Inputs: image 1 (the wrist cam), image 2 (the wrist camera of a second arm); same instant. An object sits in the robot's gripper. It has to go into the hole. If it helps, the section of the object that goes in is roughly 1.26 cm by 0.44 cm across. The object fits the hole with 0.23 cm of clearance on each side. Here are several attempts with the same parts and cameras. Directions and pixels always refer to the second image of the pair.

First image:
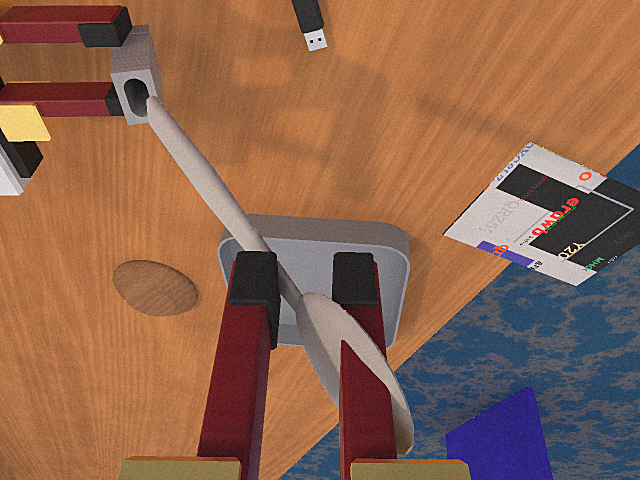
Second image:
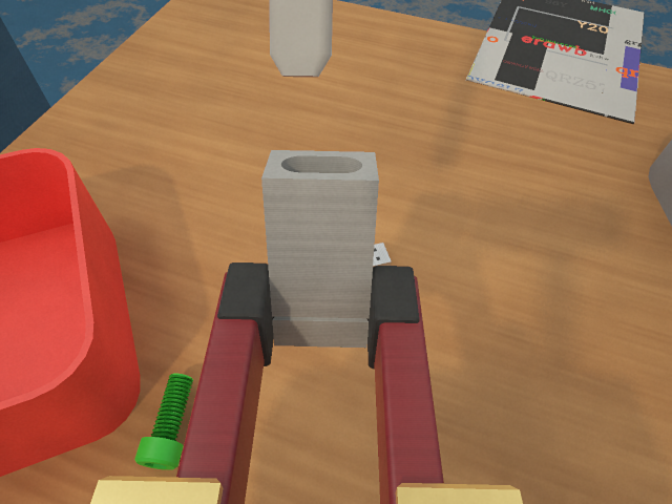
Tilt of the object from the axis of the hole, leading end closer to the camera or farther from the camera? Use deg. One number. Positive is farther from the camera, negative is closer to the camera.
-18

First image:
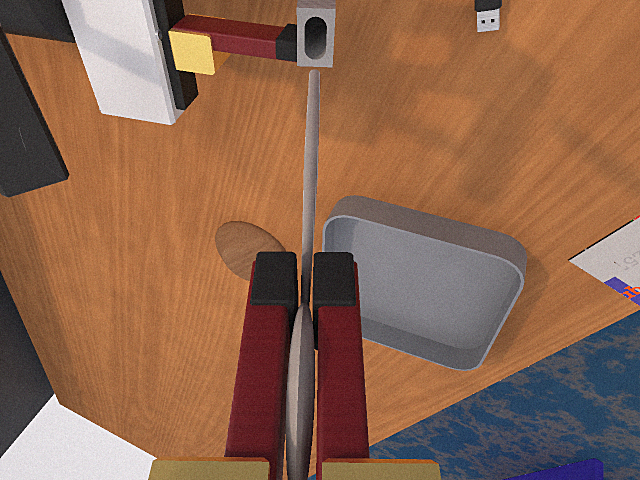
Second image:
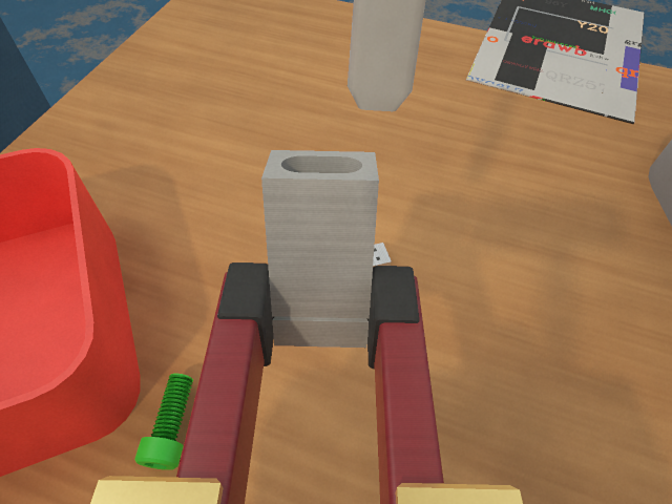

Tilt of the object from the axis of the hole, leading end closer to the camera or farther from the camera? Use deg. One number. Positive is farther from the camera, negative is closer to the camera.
0

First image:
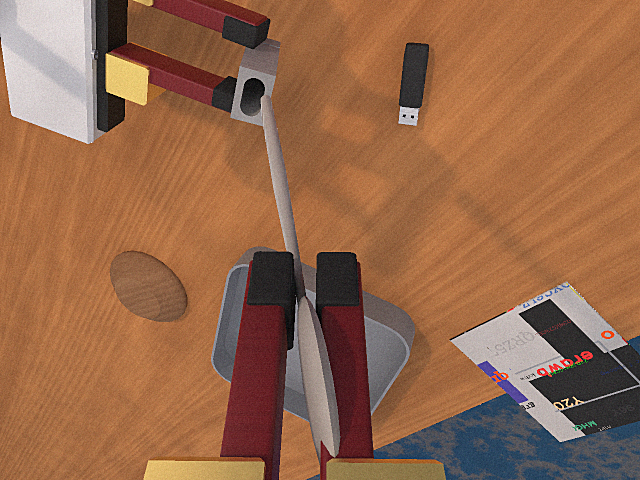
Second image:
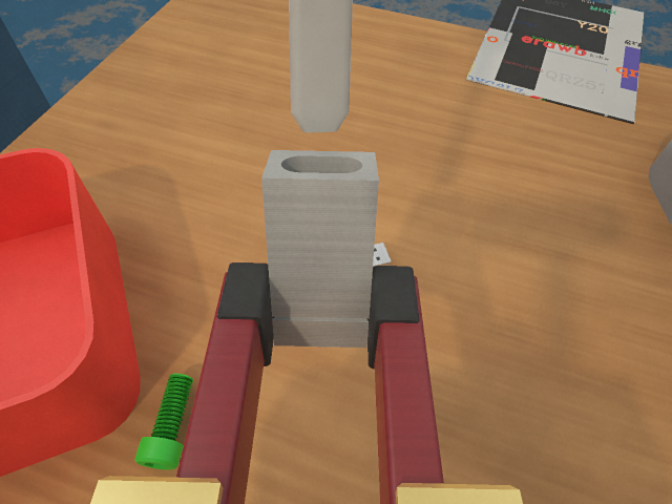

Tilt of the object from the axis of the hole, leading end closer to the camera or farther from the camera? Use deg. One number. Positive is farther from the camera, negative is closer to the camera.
-9

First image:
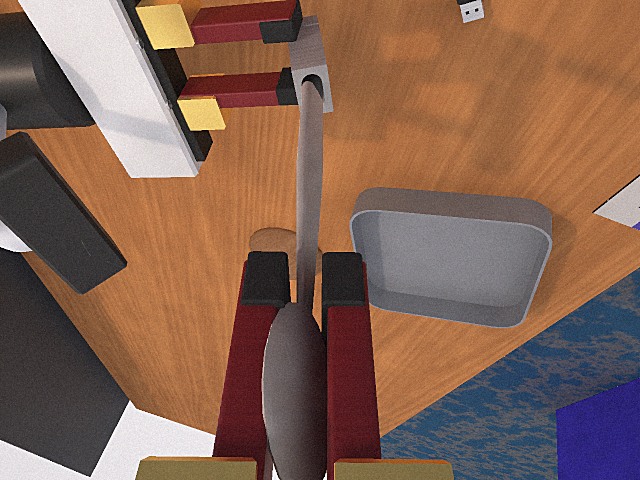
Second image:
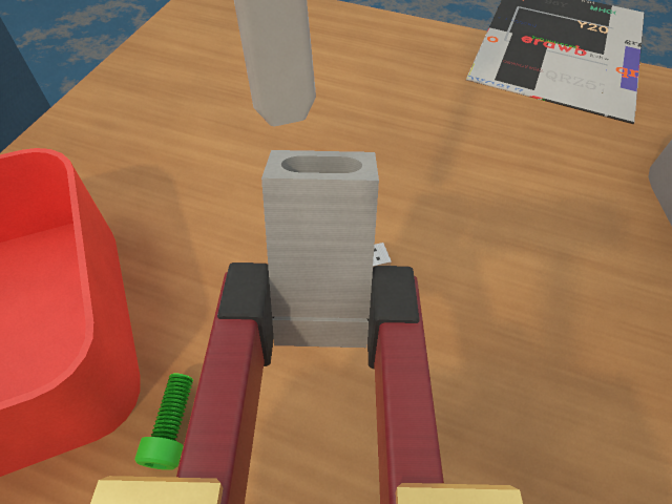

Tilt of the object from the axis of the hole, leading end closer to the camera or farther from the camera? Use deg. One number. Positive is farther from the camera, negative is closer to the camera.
5
